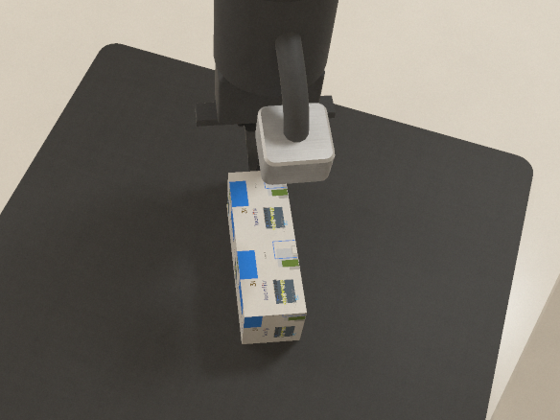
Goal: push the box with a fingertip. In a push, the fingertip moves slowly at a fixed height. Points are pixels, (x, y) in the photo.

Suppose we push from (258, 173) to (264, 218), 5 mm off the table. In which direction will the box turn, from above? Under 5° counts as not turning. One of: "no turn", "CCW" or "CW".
no turn
